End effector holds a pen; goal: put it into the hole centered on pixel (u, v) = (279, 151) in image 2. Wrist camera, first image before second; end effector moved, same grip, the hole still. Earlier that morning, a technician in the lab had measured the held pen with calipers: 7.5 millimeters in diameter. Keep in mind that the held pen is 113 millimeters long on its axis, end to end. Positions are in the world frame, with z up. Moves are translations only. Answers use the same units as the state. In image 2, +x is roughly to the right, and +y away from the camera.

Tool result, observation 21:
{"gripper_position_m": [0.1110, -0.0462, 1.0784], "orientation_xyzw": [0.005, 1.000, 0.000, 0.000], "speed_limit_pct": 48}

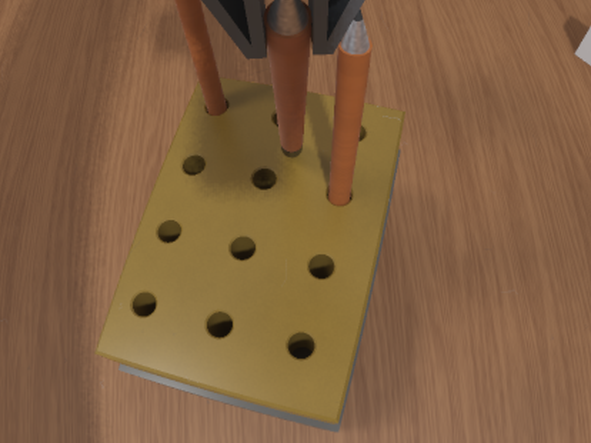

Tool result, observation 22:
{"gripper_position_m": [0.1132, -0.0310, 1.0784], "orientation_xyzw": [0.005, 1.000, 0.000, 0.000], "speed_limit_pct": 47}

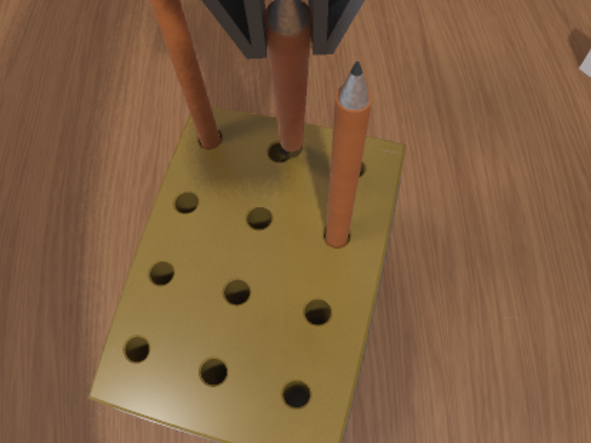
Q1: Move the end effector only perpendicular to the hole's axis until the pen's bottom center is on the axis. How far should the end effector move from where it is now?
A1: [-0.0044, 0.0009, 0.0000]
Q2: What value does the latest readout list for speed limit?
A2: 47%
